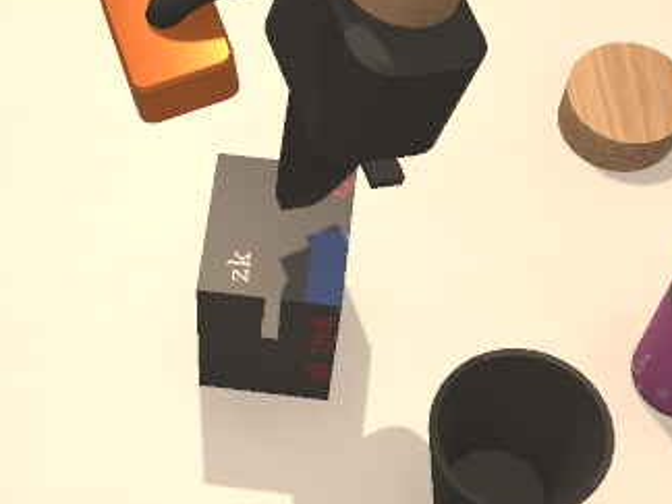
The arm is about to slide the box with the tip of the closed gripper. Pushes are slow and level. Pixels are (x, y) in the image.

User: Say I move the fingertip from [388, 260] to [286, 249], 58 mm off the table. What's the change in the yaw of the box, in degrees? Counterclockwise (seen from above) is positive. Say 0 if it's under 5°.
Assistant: 25
